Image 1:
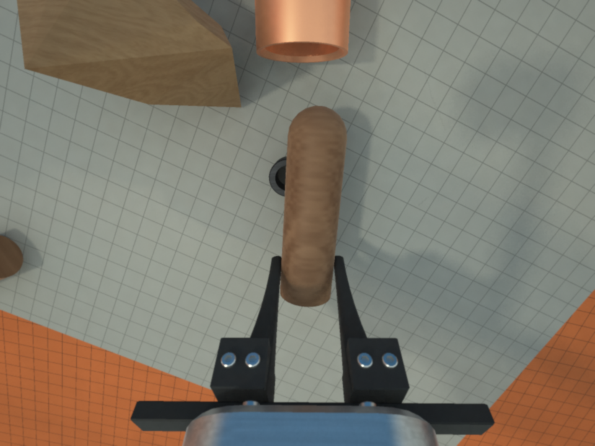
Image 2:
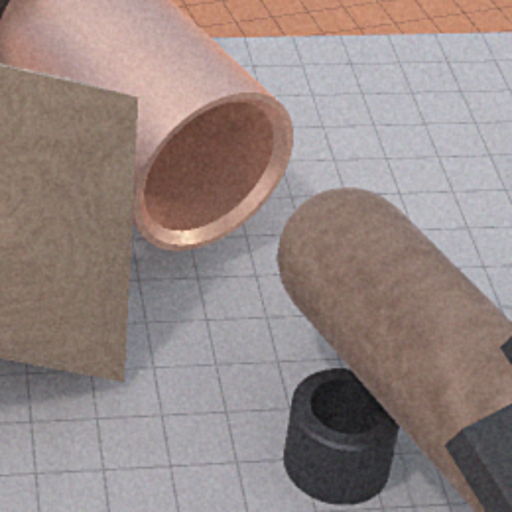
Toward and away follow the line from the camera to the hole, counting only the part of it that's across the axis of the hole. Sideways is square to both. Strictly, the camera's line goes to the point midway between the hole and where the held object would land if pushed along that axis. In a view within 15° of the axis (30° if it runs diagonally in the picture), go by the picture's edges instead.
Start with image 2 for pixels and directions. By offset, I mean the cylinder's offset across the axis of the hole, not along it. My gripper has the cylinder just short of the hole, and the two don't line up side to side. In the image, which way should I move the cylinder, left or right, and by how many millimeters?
Left, 7.0 mm

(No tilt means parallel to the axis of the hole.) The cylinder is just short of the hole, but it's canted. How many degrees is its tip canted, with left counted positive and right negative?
-2°

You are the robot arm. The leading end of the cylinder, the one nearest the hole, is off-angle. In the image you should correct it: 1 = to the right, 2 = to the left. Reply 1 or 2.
2

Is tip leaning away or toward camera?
away

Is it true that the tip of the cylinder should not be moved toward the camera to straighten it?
No

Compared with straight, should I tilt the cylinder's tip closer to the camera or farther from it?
Closer to the camera.
